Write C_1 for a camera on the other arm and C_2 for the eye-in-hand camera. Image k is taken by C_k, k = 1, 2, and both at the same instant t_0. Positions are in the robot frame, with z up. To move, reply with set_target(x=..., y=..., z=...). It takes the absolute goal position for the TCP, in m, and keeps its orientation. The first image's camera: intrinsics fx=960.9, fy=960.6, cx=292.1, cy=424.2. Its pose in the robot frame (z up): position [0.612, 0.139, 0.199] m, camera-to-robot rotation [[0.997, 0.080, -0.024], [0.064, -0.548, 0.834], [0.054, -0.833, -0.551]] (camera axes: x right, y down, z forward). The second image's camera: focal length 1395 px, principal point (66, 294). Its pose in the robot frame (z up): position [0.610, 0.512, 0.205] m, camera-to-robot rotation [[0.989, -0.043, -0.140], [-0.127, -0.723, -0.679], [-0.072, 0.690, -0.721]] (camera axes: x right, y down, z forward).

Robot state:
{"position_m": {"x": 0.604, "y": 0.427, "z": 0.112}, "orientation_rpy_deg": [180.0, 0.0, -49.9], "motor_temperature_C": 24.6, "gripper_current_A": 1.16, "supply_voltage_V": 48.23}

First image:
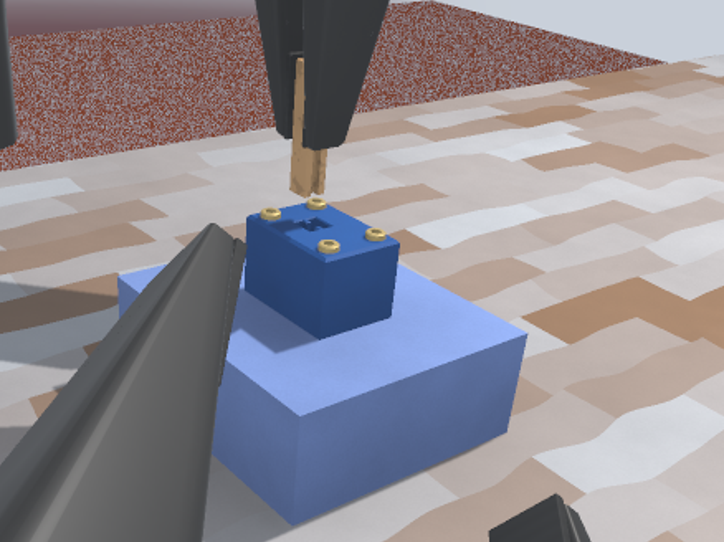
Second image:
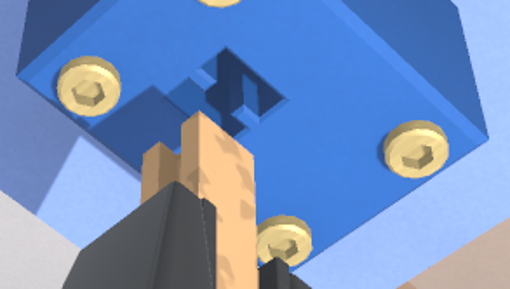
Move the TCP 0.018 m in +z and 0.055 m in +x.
set_target(x=0.659, y=0.427, z=0.130)

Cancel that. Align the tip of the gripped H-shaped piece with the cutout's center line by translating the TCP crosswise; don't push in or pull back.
set_target(x=0.607, y=0.426, z=0.112)
